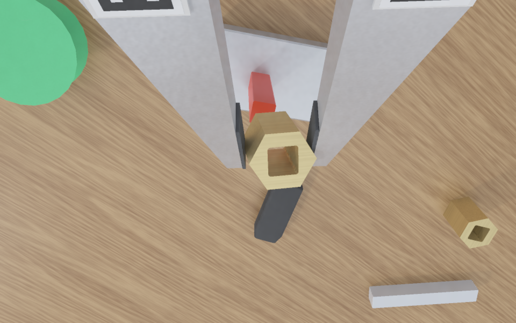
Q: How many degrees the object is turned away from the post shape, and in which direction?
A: 13° counterclockwise
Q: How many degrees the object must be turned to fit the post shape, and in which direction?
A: 13° clockwise
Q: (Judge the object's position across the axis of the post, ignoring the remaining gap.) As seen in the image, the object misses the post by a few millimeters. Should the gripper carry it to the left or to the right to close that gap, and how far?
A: To the left, 2.1 mm
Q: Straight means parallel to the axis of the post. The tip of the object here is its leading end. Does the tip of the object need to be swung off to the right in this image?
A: Yes.
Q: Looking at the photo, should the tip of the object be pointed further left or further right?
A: It should be pointed further right.
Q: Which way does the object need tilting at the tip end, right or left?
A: Right
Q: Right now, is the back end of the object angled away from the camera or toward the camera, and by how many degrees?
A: Toward the camera, 4 degrees
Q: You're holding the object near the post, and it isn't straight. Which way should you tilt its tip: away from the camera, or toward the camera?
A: toward
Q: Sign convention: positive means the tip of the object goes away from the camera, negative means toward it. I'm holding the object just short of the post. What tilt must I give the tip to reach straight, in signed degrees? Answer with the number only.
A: -4
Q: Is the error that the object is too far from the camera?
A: Yes
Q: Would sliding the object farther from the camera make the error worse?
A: Yes
